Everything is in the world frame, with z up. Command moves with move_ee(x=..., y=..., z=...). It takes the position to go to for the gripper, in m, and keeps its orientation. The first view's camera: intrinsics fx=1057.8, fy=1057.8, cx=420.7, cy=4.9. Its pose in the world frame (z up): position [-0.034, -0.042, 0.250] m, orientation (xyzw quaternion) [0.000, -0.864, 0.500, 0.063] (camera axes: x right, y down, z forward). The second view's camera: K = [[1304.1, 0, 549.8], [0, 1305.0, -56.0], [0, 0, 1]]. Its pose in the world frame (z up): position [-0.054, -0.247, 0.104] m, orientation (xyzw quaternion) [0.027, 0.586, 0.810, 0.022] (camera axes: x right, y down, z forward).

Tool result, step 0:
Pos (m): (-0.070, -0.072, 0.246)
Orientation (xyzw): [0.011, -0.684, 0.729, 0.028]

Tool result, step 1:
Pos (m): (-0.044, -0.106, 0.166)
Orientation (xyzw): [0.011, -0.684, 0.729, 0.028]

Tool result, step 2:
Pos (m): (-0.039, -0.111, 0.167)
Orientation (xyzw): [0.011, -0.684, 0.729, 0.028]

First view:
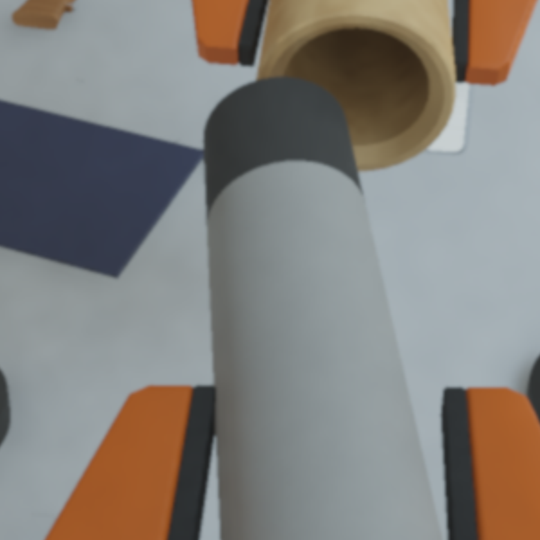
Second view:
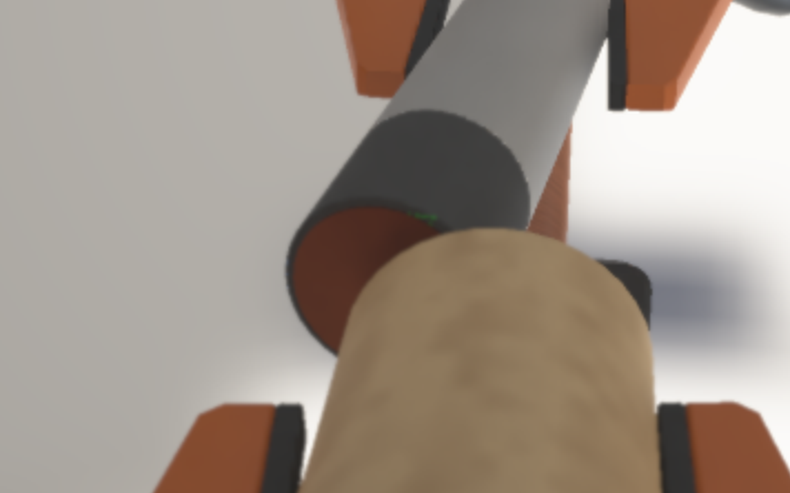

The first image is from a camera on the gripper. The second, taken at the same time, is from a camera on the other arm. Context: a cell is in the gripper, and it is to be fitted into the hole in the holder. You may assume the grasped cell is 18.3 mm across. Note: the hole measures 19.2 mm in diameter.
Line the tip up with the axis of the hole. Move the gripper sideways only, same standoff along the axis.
move_ee(x=-0.049, y=-0.111, z=0.171)
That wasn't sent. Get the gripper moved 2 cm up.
move_ee(x=-0.039, y=-0.111, z=0.187)
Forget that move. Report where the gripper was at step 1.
(-0.044, -0.106, 0.166)
